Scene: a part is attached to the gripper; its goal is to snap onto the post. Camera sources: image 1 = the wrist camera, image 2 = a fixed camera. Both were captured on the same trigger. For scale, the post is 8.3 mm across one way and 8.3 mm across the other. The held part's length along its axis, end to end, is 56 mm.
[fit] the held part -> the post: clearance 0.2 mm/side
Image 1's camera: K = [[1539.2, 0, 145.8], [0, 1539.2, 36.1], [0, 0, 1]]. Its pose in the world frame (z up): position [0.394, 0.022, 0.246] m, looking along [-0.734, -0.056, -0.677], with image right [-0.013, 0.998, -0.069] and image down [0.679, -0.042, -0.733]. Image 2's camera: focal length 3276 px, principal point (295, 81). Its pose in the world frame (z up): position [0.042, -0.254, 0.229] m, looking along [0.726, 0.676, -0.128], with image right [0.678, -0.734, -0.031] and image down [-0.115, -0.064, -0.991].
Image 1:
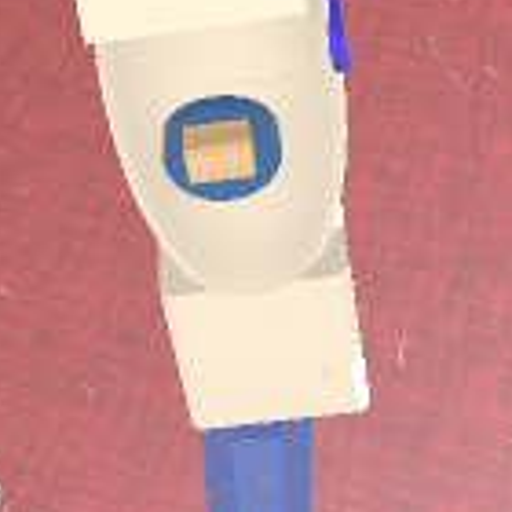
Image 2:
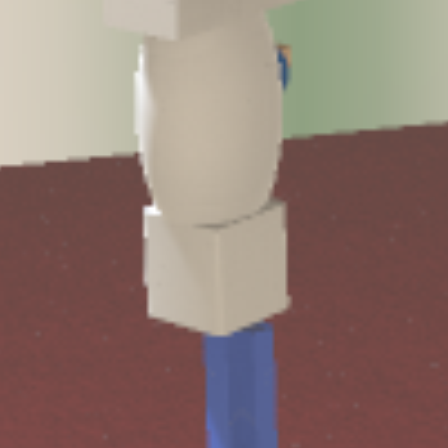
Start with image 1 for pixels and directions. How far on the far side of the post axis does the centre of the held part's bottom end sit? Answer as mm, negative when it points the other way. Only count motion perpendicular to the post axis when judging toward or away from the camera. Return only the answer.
+1.7

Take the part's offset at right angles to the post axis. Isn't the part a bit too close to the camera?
No

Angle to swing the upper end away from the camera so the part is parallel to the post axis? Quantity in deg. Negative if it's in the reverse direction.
-7

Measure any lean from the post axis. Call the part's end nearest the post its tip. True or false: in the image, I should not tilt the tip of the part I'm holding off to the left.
False

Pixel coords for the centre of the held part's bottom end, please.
(275, 356)

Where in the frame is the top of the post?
(254, 390)

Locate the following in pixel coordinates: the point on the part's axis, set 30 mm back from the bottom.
(213, 34)

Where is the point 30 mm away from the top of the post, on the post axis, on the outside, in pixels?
(243, 110)

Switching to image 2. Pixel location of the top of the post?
(238, 326)

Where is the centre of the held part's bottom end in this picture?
(218, 312)

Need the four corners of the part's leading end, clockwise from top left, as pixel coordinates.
(144, 316), (215, 286), (291, 308), (221, 339)

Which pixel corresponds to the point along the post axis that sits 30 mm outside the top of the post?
(230, 86)

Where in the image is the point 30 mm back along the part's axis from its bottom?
(208, 80)

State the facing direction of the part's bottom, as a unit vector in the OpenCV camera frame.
[0.03, 0.96, 0.29]

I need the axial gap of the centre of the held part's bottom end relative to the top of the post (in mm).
1.9 mm

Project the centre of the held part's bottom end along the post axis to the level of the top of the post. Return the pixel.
(218, 327)

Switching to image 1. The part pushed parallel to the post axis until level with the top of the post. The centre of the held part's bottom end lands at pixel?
(275, 370)
